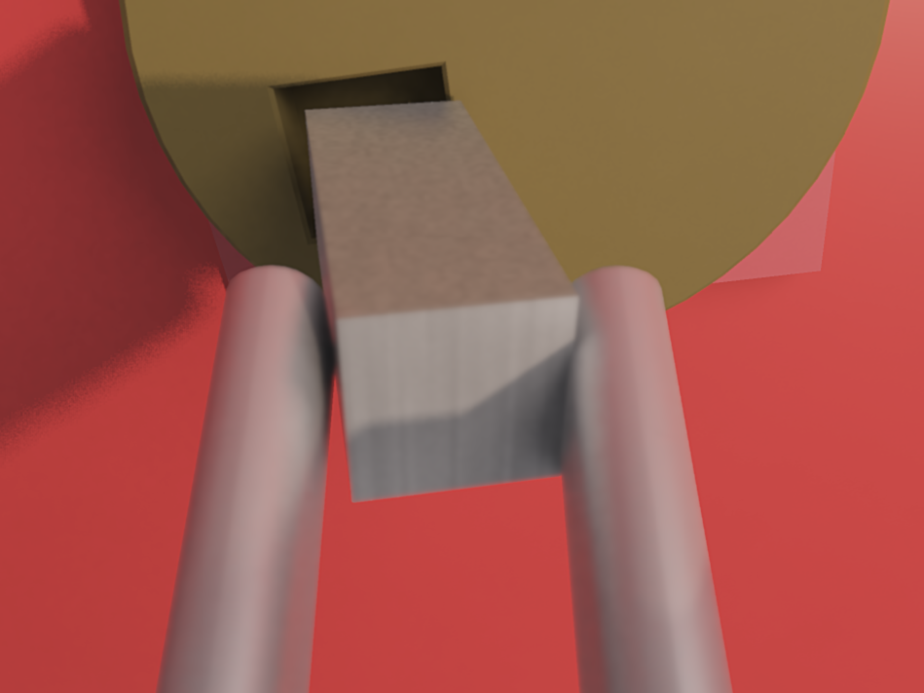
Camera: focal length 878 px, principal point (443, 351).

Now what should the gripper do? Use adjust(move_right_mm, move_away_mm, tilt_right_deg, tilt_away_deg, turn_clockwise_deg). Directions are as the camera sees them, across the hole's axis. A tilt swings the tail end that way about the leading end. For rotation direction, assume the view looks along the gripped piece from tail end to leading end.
adjust(-2.8, -1.0, -10, 3, -8)
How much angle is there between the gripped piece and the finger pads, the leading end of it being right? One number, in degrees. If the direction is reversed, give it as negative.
-10.3
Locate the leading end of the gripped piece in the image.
(386, 178)
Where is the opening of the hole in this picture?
(372, 159)
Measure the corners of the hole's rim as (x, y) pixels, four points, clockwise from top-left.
(272, 90), (441, 66), (463, 221), (310, 240)
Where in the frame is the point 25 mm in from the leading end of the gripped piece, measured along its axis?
(409, 250)
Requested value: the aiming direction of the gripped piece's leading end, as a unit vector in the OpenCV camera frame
[-0.18, -0.55, 0.81]
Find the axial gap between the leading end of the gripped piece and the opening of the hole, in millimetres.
4.4
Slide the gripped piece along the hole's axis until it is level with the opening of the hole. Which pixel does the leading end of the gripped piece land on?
(388, 167)
